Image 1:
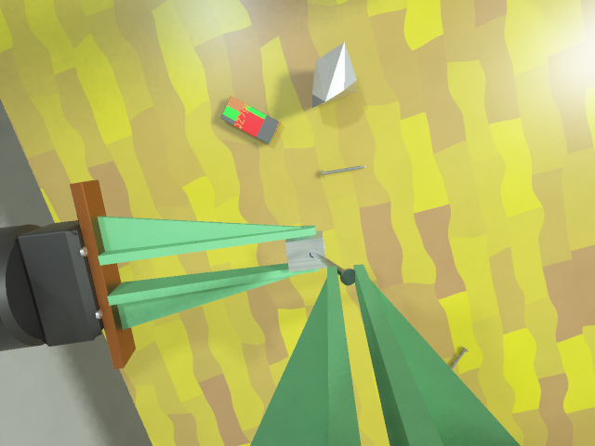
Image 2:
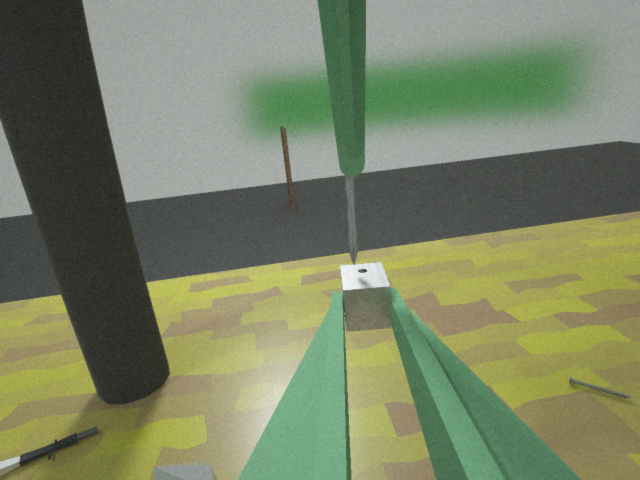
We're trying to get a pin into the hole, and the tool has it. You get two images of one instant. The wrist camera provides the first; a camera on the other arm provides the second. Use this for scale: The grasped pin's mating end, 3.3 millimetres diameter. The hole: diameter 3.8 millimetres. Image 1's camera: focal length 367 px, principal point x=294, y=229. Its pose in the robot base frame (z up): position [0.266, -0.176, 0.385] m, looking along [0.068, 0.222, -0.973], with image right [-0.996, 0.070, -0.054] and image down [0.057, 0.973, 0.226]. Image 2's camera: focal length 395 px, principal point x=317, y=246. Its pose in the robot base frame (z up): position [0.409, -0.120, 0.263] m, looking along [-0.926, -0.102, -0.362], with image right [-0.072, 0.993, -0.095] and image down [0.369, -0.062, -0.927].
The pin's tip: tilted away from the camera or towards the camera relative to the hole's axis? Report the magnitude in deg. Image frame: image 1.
away, 3°
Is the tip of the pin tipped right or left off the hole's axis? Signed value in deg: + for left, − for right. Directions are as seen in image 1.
23
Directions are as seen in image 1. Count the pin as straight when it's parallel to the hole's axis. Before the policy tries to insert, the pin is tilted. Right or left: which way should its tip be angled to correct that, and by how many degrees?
Right, 23 degrees
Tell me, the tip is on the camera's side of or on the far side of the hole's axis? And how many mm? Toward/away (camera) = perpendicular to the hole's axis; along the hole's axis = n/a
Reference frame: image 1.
camera's side, 2.9 mm
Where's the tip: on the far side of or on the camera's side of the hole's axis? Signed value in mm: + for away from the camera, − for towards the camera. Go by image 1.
-2.9
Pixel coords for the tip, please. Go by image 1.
x=310, y=250
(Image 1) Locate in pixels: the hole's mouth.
x=312, y=254
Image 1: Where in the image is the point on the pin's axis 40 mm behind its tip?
x=344, y=274
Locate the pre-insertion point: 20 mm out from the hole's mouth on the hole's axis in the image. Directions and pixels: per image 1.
x=311, y=266
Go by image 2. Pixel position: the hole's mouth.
x=362, y=270
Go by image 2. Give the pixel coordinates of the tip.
x=354, y=265
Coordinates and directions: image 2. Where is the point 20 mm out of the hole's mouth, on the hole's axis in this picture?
x=359, y=221
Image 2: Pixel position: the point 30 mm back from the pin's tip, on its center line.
x=349, y=187
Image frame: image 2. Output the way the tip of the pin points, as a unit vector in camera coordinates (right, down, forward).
[0.05, 1.00, -0.01]
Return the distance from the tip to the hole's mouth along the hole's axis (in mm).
3.0 mm
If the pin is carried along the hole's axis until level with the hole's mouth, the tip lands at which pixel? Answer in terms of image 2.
x=354, y=272
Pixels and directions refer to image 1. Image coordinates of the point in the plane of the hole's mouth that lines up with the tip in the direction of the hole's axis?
x=310, y=249
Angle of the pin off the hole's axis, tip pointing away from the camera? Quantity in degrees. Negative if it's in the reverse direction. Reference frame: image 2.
-23
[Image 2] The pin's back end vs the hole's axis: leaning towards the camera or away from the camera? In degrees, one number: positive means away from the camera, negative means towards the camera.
23
